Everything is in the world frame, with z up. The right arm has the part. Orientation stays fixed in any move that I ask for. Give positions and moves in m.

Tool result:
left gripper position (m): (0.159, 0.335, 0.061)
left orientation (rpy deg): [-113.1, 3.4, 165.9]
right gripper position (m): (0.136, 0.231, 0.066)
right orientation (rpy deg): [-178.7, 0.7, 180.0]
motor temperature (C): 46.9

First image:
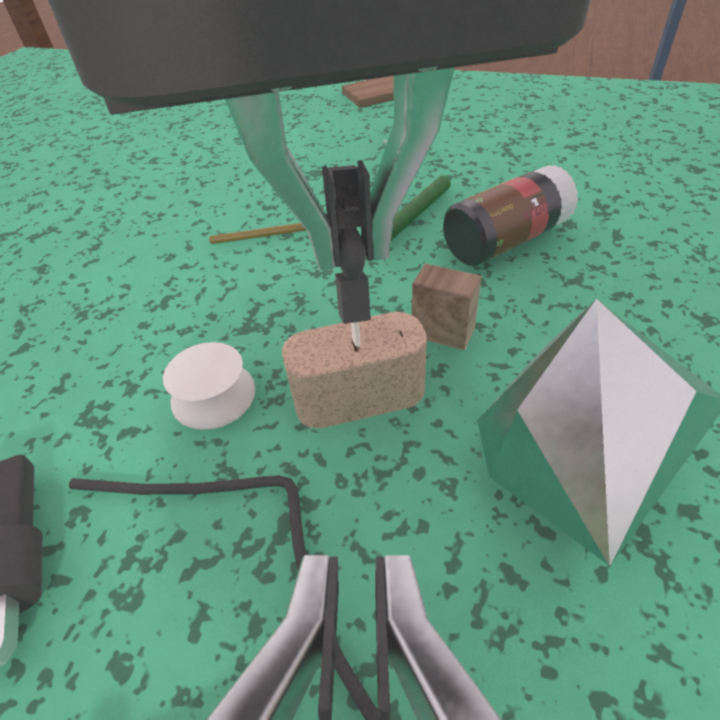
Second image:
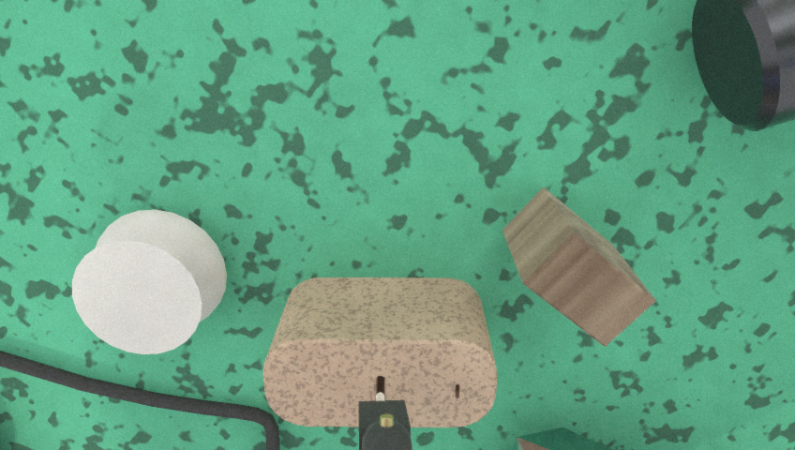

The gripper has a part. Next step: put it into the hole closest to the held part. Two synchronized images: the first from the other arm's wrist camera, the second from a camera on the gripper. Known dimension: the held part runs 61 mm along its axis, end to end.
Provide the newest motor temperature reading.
46.9 C

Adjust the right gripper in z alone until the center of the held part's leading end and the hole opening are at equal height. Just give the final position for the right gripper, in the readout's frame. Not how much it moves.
(0.136, 0.231, 0.063)

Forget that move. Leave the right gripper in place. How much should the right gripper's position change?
(0.000, 0.000, 0.000)
